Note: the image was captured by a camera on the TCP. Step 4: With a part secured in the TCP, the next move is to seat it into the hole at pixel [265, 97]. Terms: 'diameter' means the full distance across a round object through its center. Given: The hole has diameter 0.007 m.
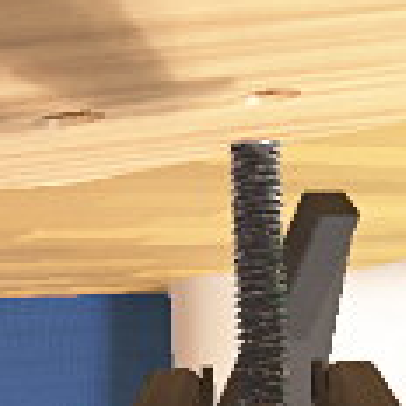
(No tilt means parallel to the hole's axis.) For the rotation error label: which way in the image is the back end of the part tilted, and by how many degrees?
Left, 5.8°
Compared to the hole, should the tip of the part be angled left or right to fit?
Left.
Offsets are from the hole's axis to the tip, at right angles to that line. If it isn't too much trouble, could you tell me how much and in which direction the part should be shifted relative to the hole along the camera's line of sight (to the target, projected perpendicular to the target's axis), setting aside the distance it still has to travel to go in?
12 mm away from the camera
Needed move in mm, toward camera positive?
-12 mm
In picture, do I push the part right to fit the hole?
Yes
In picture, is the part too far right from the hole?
No
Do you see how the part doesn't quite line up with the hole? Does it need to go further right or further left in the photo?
It needs to go further right.
